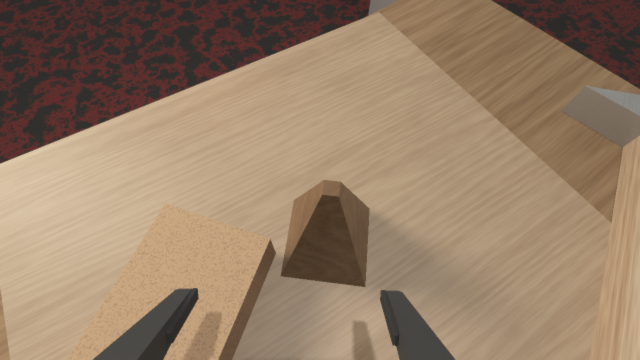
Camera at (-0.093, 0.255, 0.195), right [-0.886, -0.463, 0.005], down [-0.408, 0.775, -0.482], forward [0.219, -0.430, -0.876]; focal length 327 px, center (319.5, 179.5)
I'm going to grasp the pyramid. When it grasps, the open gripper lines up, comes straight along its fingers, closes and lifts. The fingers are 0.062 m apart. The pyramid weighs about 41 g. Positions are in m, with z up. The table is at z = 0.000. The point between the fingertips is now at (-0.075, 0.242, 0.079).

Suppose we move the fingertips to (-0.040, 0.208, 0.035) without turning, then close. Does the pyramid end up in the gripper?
No

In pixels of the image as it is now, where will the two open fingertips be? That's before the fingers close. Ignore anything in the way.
(210, 216) and (328, 217)

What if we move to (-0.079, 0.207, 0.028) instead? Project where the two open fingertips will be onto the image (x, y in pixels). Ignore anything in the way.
(276, 251) and (396, 253)

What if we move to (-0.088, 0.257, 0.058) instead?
(219, 357) and (387, 359)

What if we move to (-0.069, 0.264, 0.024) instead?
(195, 351) and (328, 353)

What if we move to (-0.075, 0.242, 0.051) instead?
(219, 304) and (369, 306)
